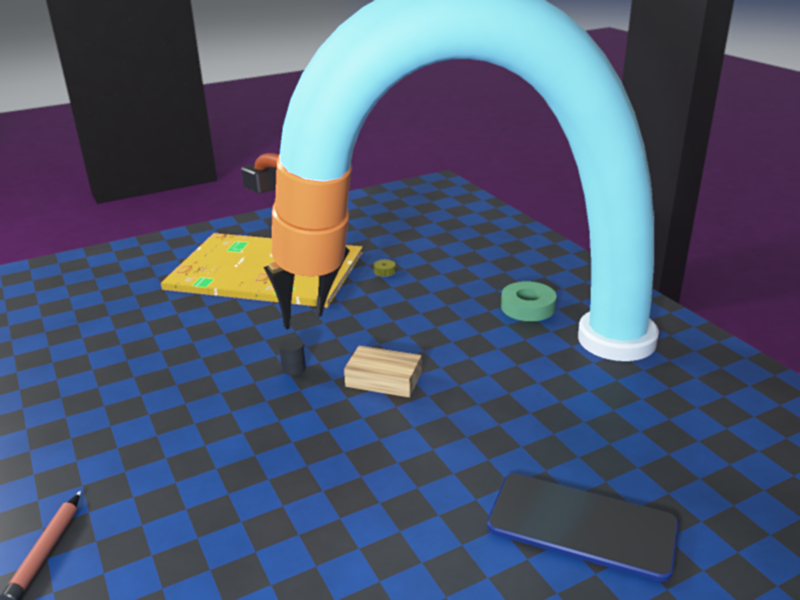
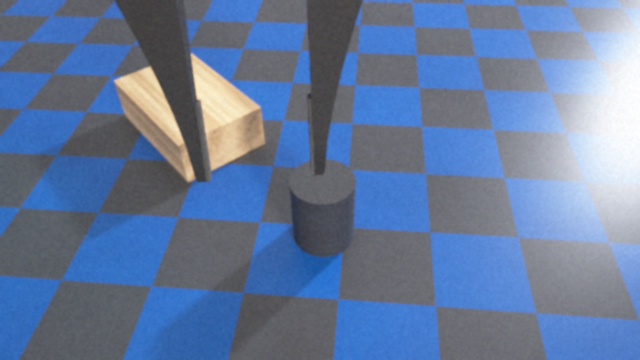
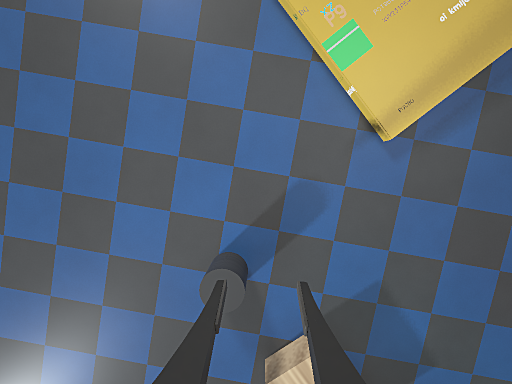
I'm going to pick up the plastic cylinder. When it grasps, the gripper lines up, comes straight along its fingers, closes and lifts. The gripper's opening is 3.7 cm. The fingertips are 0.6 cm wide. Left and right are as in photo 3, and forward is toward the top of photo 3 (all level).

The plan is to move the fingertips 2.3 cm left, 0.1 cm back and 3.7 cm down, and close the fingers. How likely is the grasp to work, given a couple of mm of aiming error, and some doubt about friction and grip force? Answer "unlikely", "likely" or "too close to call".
likely

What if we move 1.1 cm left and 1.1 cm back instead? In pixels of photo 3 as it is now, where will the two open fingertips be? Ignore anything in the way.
[206, 303] and [275, 304]

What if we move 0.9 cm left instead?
[209, 283] and [278, 285]

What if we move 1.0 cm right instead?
[246, 283] and [316, 285]
